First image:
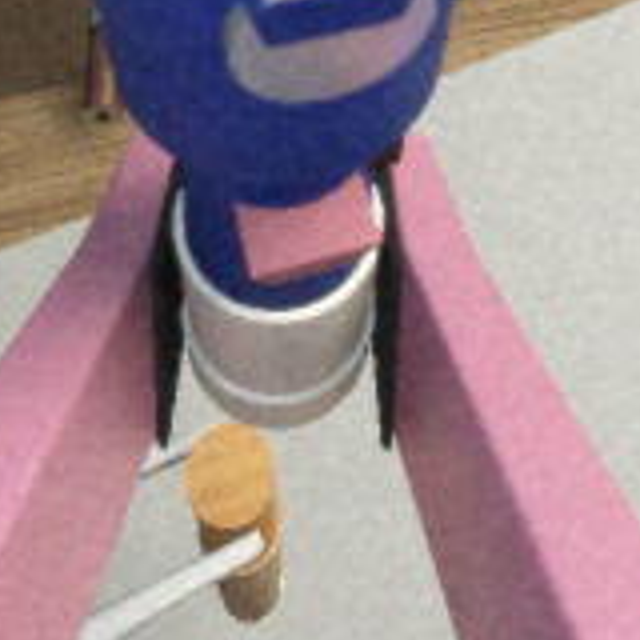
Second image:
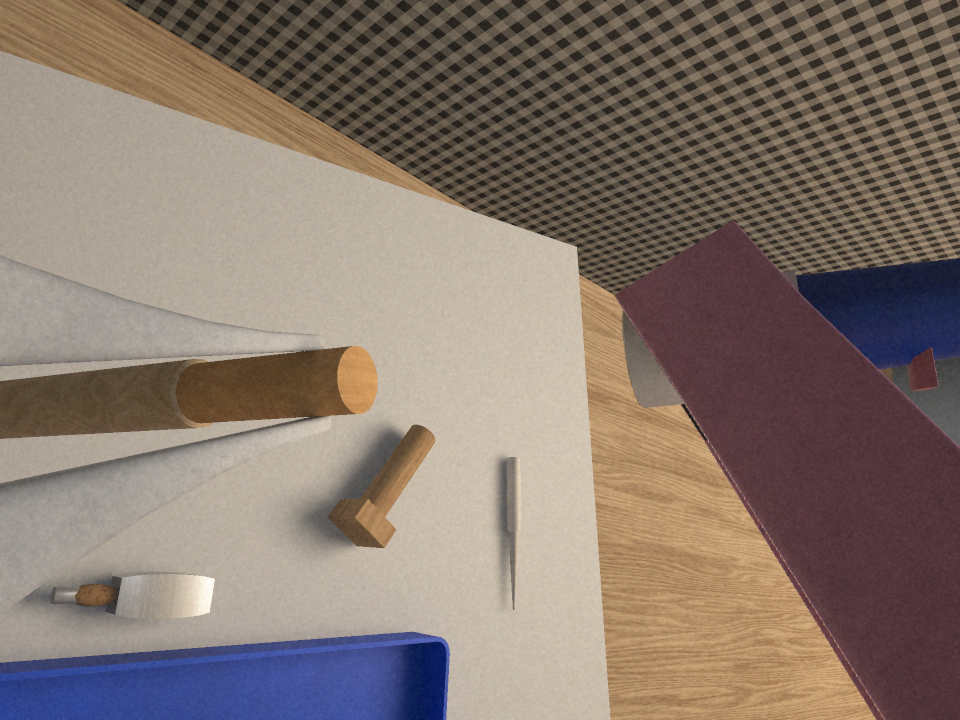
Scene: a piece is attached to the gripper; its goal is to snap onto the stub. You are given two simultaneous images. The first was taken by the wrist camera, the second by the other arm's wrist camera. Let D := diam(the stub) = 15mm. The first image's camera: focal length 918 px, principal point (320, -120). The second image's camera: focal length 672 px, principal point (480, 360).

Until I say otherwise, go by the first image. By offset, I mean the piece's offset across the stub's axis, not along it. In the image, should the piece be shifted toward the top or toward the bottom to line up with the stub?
Toward the bottom
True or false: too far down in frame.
False
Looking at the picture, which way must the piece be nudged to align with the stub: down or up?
Down
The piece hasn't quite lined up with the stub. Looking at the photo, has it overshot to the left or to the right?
It has overshot to the right.
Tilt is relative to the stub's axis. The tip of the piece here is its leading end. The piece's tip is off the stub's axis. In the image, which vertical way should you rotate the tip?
Up
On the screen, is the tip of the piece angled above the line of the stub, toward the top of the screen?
No
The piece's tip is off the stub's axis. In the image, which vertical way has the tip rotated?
Down
